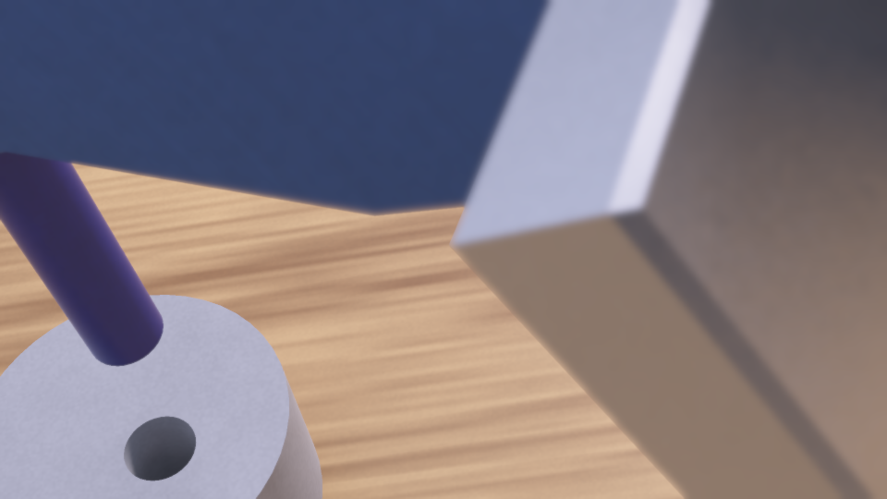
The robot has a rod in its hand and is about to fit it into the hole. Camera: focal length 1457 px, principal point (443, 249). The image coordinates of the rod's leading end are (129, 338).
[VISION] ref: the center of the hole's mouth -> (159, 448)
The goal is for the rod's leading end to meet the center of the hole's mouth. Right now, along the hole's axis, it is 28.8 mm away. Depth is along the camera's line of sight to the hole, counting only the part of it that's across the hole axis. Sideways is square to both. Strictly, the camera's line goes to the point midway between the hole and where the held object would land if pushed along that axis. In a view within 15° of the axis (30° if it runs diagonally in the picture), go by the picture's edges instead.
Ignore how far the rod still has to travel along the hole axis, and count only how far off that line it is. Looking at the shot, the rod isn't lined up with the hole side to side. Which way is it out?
Right
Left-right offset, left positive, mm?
-4 mm
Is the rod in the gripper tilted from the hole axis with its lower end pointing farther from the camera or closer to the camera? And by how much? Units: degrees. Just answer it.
farther, 1 degree
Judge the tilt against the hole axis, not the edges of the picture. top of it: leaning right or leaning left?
left
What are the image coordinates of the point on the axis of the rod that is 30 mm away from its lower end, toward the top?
(46, 207)
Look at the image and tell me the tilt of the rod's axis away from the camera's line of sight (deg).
39 degrees
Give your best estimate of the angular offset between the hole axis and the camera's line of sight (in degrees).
36 degrees
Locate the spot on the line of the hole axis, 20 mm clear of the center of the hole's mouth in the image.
(119, 377)
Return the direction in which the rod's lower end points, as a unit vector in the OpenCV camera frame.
[0.17, 0.58, 0.80]
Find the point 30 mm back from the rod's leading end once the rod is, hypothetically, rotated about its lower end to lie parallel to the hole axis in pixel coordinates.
(54, 199)
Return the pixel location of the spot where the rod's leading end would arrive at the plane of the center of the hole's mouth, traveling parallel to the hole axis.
(187, 444)
